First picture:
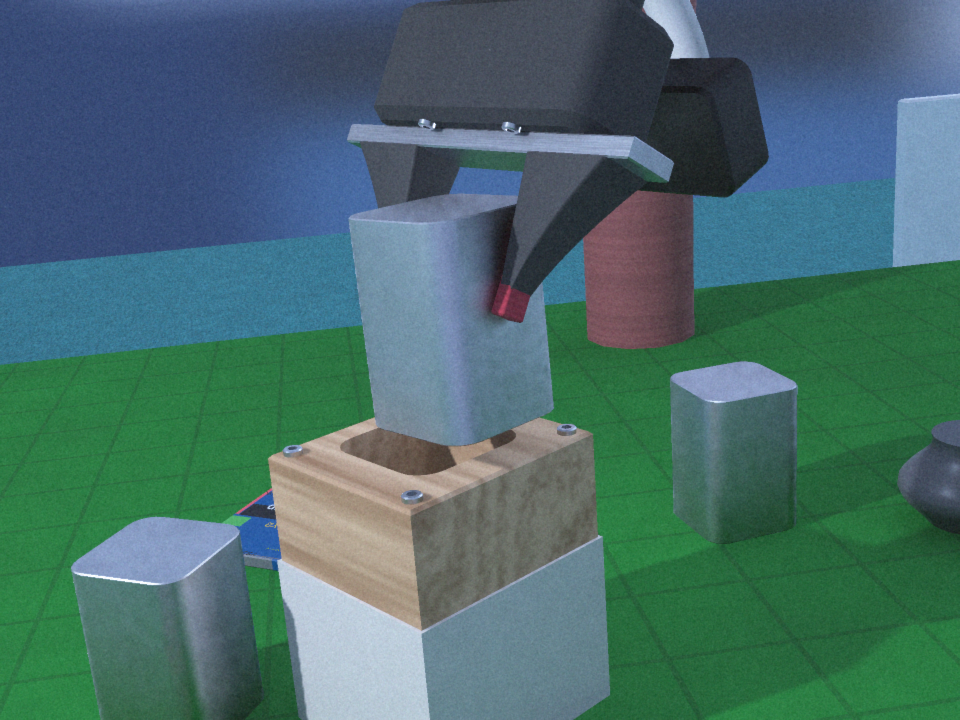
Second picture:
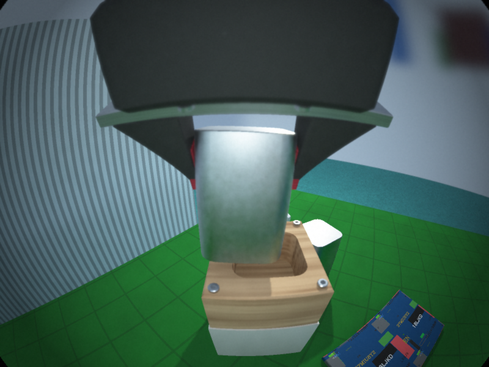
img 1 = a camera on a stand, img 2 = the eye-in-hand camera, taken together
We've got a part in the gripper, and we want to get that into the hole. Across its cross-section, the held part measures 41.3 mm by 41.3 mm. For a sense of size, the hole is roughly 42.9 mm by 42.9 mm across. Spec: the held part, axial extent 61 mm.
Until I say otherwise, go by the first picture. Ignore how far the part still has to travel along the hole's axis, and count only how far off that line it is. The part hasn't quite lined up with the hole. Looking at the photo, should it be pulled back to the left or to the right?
It should be pulled back to the left.
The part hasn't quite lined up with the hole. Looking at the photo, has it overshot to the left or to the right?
It has overshot to the right.
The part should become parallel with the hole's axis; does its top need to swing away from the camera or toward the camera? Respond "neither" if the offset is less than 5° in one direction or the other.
neither
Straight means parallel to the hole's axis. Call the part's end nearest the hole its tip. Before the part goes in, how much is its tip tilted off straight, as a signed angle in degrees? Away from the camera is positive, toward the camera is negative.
-2°
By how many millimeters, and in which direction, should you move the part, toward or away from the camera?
12 mm away from the camera
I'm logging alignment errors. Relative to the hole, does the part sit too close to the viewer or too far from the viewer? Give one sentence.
It sits too close to the viewer.
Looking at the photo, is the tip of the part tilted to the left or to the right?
To the right.
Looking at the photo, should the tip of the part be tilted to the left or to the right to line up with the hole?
To the left.
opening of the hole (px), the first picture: (427, 440)
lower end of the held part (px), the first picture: (464, 416)
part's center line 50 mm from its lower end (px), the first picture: (445, 246)
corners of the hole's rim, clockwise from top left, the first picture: (328, 446), (434, 406), (528, 434), (420, 480)
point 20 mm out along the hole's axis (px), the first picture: (422, 377)
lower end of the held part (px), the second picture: (241, 239)
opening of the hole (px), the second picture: (268, 251)
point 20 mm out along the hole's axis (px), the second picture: (270, 224)
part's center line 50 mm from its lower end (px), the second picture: (245, 151)
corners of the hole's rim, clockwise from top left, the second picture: (235, 232), (294, 231), (311, 274), (231, 277)
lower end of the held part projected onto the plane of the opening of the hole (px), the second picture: (241, 253)
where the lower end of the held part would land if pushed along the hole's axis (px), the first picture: (467, 451)
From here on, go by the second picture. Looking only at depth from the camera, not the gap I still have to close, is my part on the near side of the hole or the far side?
It's on the near side.
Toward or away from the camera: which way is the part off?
Toward the camera
